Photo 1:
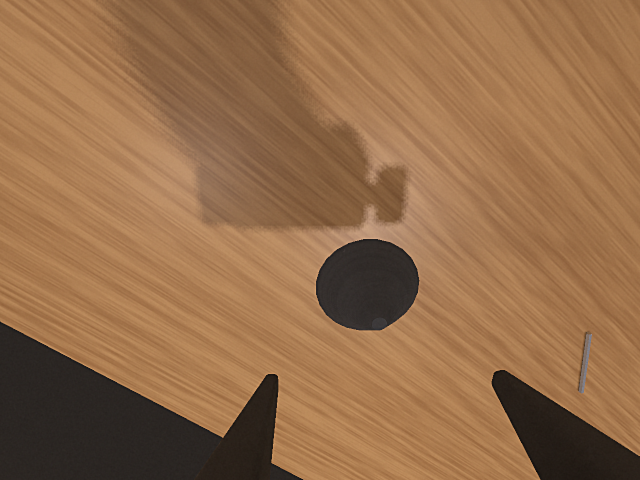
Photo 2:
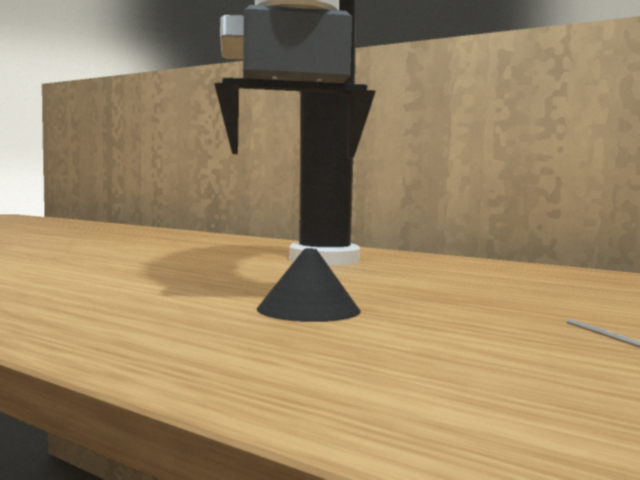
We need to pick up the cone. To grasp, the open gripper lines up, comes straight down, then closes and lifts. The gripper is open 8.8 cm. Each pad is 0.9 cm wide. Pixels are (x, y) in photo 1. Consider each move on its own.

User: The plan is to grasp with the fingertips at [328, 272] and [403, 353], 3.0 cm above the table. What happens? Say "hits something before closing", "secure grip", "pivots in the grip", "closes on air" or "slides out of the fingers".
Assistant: slides out of the fingers

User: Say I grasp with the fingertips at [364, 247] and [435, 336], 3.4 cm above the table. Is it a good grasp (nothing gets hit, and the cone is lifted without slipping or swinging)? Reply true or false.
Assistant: false
